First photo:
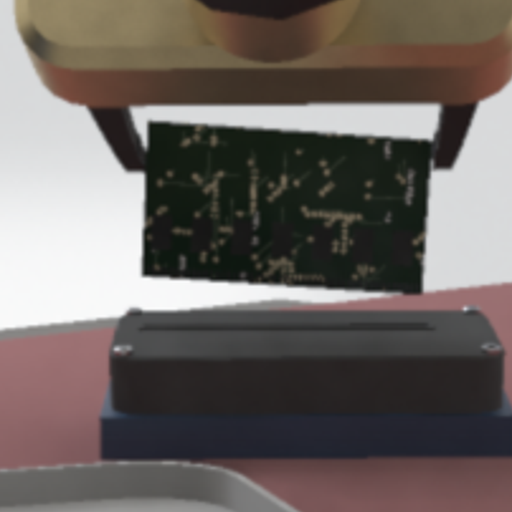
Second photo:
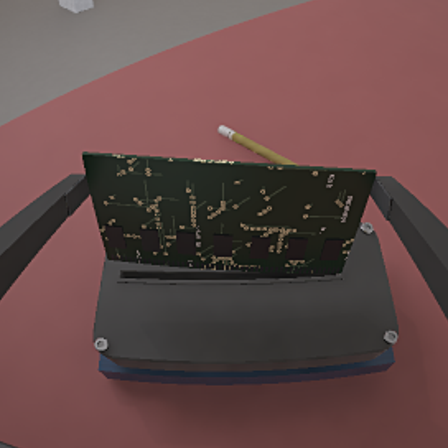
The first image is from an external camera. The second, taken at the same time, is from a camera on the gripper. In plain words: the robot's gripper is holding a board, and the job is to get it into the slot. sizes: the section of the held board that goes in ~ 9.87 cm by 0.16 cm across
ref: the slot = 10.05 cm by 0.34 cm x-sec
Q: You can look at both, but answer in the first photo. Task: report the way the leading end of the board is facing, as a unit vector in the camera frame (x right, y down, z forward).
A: [-0.06, 0.99, 0.14]
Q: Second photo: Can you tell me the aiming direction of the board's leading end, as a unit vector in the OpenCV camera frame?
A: [-0.09, 0.83, 0.56]
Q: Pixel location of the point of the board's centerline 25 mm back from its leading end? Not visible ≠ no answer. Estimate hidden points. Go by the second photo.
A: (225, 226)
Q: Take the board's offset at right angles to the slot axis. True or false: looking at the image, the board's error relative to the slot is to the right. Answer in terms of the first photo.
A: False
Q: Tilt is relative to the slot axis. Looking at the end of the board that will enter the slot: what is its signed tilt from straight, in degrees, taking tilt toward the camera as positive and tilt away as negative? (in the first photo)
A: 13.3°
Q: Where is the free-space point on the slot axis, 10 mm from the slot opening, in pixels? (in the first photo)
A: (286, 297)
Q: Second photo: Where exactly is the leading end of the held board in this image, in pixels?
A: (224, 269)
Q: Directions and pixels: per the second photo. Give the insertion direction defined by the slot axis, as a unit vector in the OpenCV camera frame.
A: [-0.03, 0.68, 0.73]
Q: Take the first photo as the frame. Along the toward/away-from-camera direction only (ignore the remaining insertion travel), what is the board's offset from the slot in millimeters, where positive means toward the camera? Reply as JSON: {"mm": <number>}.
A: {"mm": 3}
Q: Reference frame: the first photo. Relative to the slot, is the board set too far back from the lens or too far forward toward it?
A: Too far forward toward the lens, 3 mm.
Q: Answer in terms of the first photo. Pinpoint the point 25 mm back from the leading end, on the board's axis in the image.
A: (285, 214)
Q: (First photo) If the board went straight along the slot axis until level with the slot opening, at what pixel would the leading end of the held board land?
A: (282, 327)
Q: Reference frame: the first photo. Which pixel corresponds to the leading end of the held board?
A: (281, 286)
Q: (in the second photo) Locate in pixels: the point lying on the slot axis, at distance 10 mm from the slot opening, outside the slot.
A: (228, 266)
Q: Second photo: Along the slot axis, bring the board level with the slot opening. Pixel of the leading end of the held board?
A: (225, 283)
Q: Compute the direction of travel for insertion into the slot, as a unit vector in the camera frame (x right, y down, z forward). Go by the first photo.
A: [-0.01, 0.93, 0.36]
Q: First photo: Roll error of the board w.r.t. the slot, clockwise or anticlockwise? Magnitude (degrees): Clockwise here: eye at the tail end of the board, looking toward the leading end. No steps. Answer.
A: 2.5° clockwise
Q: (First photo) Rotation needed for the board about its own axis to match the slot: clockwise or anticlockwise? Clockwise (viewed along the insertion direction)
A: anticlockwise
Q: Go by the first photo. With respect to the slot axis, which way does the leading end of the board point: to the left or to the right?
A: left
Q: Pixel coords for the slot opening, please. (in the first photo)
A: (286, 325)
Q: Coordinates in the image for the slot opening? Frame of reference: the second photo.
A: (229, 276)
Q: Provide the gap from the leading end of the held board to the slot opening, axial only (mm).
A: 15
